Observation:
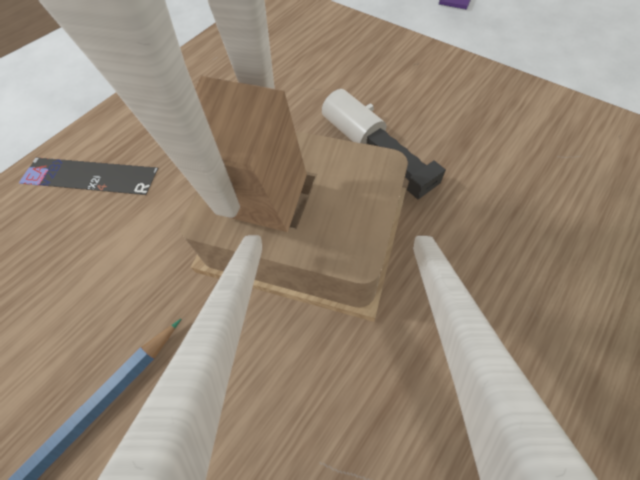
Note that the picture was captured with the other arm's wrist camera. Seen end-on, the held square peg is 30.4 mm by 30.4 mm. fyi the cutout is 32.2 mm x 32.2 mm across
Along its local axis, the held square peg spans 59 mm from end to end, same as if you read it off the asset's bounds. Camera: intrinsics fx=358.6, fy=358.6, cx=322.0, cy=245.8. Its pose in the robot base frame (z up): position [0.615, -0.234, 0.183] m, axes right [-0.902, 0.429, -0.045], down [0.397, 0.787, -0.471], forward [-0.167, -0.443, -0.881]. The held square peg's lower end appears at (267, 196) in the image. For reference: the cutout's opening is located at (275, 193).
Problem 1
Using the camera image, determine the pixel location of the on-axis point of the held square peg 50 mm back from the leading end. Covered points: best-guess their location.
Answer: (234, 135)

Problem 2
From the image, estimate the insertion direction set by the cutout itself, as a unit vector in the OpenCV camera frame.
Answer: [0.05, 0.47, 0.88]

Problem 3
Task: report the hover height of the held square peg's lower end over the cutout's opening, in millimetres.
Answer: 5 mm

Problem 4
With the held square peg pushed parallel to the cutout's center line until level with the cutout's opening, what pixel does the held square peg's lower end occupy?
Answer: (269, 202)

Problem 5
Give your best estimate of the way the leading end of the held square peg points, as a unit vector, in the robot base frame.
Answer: [-0.12, -0.16, -0.98]

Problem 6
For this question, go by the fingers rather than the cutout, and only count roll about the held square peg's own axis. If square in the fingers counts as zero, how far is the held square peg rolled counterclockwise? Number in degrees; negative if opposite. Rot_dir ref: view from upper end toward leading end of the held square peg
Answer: 0

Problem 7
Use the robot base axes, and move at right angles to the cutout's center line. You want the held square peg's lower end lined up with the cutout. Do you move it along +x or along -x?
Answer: -x

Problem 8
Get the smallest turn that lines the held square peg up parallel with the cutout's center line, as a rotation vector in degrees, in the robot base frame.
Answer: [9, -7, 0]

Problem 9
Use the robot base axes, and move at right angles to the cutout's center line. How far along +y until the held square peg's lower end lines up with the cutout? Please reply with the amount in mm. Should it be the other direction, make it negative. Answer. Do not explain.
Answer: -4

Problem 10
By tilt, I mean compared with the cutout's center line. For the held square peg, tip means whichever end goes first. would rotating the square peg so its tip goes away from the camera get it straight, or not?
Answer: no

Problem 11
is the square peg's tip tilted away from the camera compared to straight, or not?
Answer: yes

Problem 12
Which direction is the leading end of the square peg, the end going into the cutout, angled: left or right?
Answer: right

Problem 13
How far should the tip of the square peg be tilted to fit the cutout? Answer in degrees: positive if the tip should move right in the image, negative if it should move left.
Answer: -6°

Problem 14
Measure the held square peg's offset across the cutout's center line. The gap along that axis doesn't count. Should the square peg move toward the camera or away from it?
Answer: away

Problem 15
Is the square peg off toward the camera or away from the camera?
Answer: toward the camera

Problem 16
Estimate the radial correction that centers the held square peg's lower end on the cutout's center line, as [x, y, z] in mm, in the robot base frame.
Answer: [-4.5, -3.7, 0.0]
